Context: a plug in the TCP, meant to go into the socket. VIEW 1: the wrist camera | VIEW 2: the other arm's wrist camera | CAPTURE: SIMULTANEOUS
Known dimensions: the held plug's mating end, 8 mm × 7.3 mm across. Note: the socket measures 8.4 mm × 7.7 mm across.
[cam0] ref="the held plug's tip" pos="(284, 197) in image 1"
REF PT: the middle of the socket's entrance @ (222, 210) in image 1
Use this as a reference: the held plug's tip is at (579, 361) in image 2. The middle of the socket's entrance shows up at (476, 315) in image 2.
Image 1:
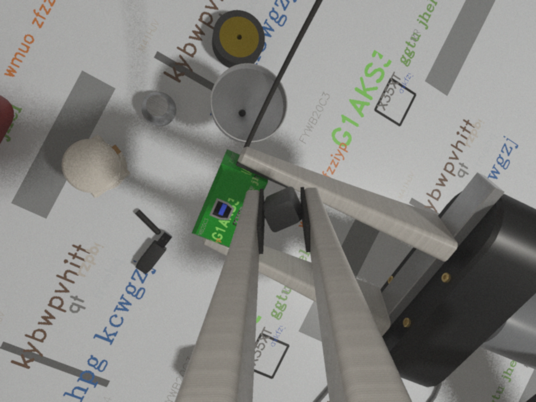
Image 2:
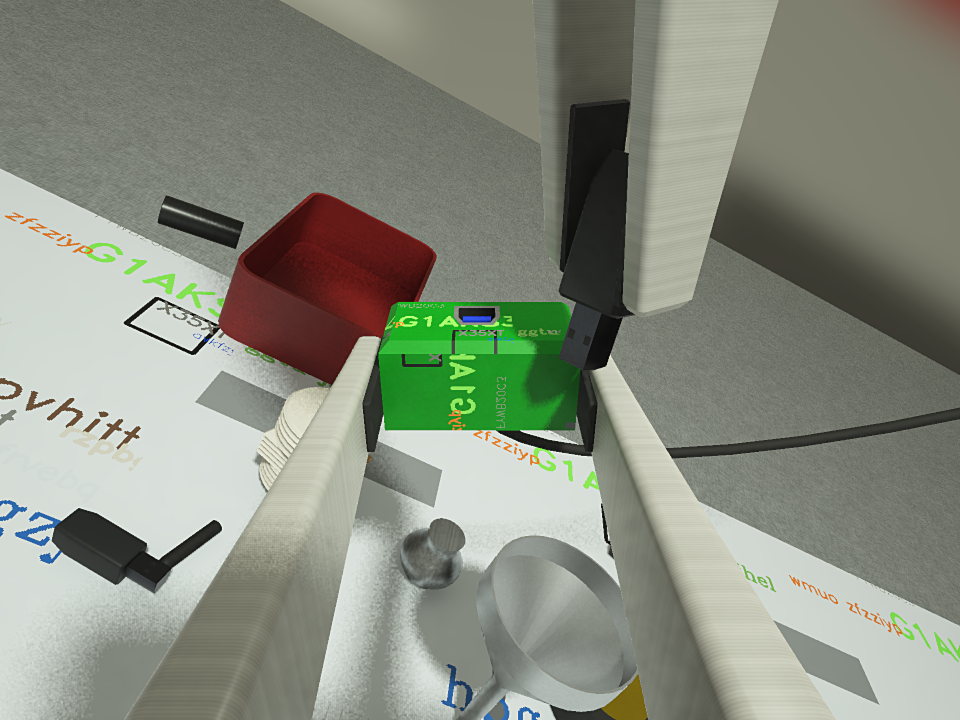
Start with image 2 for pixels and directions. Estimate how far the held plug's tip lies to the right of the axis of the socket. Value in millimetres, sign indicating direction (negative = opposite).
22
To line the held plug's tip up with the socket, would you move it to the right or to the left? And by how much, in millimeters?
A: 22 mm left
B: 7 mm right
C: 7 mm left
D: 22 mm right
A
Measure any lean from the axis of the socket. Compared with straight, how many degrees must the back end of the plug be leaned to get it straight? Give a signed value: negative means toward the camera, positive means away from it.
-10°
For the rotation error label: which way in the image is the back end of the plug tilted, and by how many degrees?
Right, 13°
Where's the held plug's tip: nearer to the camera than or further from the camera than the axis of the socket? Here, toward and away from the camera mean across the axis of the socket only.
nearer
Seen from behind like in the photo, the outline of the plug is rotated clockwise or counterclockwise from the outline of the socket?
clockwise
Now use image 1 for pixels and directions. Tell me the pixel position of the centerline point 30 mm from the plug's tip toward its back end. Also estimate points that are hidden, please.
(282, 211)
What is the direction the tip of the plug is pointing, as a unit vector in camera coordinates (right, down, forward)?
[0.07, -0.19, 0.98]
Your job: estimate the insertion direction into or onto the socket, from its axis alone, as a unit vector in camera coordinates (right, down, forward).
[0.04, -0.46, 0.89]
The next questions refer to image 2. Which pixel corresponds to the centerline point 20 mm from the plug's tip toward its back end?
(611, 263)
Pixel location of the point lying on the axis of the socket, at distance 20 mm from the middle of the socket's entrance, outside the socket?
(476, 230)
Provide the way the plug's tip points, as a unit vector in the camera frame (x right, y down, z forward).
[-0.24, 0.91, 0.35]
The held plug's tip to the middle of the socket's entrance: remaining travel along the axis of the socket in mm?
1 mm
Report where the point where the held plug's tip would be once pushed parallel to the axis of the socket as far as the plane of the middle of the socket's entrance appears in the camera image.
(579, 368)
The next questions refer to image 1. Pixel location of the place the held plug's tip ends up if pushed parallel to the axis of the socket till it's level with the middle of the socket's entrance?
(284, 196)
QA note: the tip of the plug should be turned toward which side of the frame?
Left
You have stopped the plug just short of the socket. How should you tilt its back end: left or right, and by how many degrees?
Right, 4°
